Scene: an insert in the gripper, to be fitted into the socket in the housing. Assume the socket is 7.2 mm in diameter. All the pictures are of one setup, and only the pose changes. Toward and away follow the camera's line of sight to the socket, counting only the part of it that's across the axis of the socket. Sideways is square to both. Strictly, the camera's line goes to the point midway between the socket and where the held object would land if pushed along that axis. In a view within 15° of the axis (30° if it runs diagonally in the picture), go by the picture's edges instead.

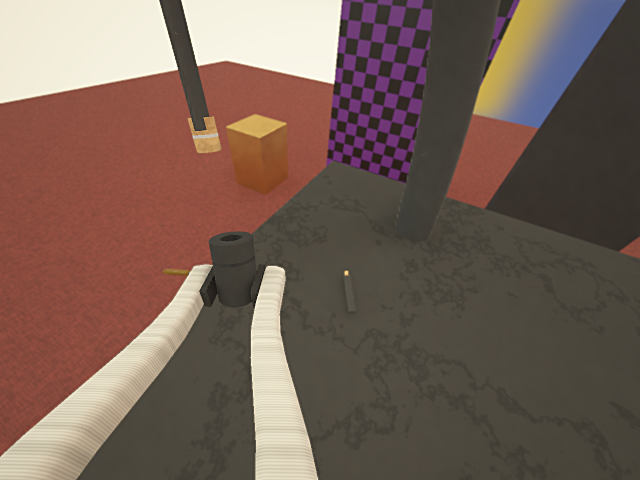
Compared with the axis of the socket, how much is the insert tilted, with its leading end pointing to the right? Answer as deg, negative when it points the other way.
+6
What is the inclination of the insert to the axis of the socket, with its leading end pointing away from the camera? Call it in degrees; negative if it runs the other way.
+7
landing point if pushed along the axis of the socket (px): (223, 240)

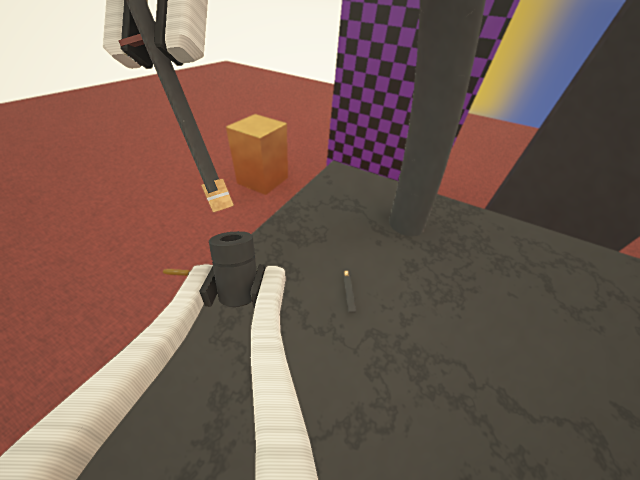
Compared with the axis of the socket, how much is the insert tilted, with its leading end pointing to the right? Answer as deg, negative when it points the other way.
+14
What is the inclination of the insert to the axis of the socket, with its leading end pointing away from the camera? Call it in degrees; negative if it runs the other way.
-10
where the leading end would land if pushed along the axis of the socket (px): (227, 238)

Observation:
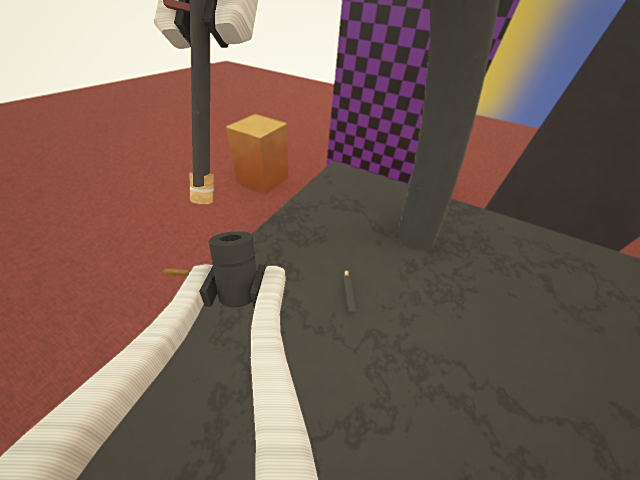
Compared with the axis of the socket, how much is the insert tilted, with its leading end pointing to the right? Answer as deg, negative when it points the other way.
-9
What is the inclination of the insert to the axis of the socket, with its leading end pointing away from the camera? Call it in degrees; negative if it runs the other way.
+6
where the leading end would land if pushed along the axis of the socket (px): (208, 237)

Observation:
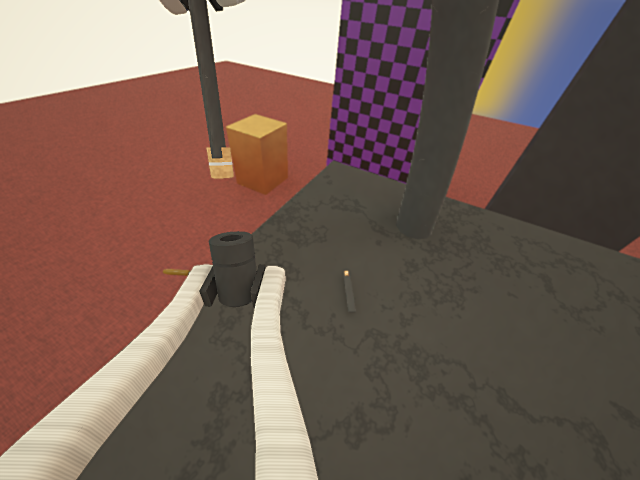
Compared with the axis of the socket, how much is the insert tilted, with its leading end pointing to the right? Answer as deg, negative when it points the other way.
0
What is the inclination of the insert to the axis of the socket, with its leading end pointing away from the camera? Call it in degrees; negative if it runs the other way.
0
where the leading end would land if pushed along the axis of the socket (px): (231, 237)

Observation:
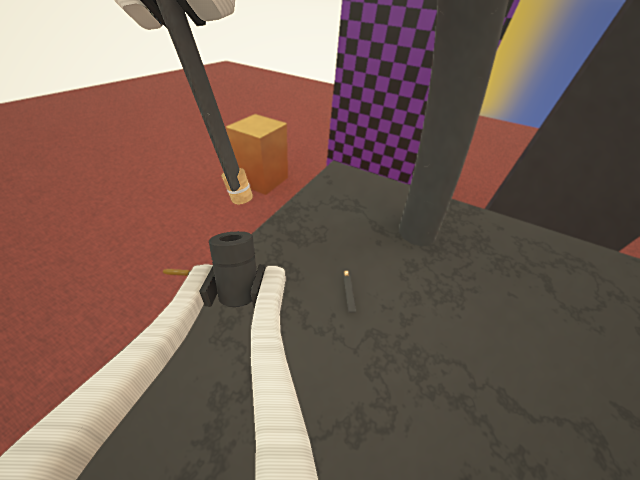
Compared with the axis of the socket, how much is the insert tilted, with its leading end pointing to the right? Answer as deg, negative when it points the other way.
+12
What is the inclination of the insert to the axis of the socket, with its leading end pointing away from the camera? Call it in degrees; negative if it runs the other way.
+18
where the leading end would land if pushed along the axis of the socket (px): (247, 238)

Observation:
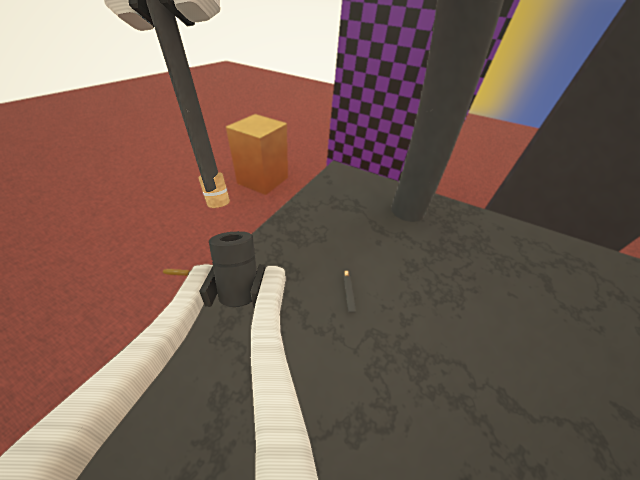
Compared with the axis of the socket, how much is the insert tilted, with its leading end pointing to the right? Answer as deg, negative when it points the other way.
+7
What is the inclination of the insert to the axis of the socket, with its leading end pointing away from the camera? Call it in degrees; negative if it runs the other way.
+9
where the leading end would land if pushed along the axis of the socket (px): (224, 241)

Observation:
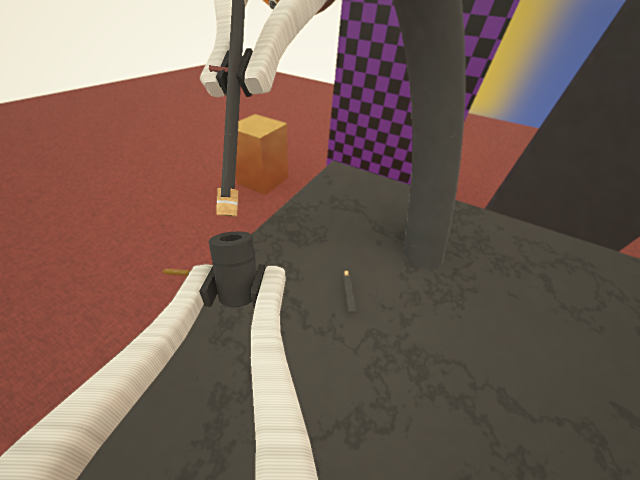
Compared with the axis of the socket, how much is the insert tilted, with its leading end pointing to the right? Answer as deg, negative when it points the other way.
-11
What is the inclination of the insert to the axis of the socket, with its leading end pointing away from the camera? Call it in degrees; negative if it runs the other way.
-17
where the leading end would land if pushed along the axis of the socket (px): (229, 234)

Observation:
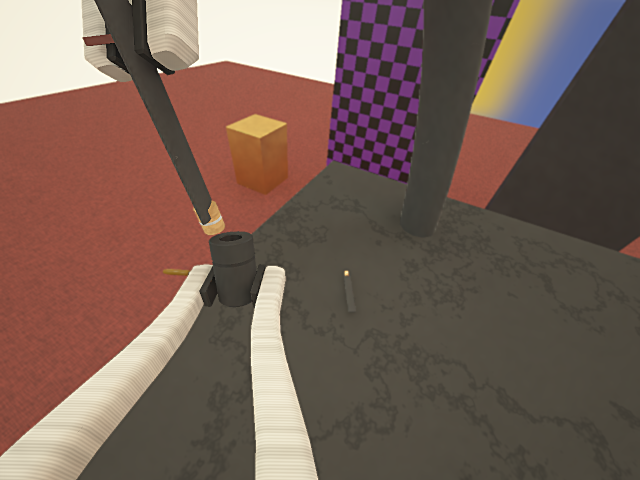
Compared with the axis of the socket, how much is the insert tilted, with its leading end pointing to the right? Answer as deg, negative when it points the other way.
+12
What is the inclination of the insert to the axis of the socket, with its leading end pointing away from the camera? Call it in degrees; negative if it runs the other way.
+16
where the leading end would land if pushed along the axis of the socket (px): (216, 239)
